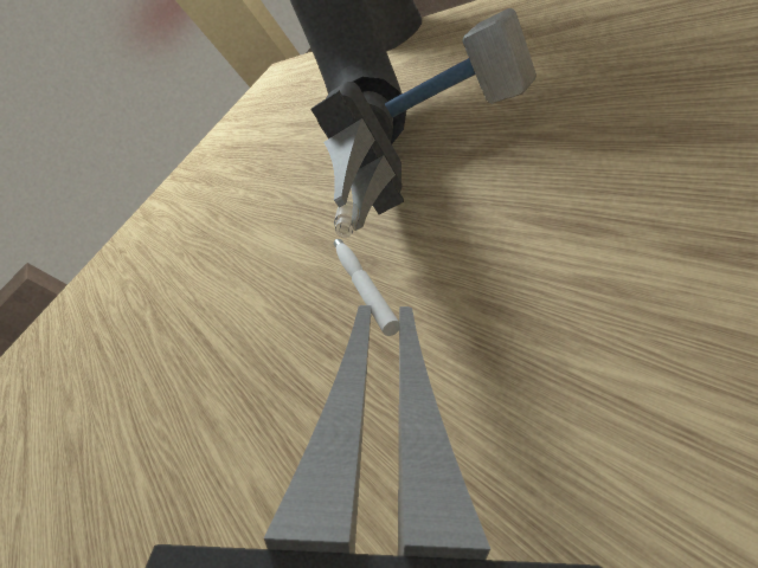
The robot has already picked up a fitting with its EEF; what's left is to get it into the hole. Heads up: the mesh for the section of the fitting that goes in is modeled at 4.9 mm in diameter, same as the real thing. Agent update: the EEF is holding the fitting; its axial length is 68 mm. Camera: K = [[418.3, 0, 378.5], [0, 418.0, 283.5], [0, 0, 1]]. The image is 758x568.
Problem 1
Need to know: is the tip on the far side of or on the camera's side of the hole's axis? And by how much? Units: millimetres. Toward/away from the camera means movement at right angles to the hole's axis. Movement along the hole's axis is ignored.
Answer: 0 mm

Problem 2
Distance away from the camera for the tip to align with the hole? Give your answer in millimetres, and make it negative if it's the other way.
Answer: 0

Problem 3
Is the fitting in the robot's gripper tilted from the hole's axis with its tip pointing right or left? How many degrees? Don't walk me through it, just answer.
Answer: left, 23°

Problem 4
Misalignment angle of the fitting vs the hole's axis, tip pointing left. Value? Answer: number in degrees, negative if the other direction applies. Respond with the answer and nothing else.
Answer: 23

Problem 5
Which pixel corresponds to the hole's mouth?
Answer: [344, 230]

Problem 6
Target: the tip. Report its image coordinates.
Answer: [337, 242]

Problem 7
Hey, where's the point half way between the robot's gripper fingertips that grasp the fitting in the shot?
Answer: [385, 309]

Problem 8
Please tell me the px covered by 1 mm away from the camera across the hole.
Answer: 1.7

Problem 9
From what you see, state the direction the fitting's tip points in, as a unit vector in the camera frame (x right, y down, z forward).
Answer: [-0.37, -0.55, 0.75]

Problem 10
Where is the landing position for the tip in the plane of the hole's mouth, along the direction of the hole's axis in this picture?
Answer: [340, 228]

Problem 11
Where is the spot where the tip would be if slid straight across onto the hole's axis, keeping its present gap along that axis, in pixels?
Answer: [341, 243]
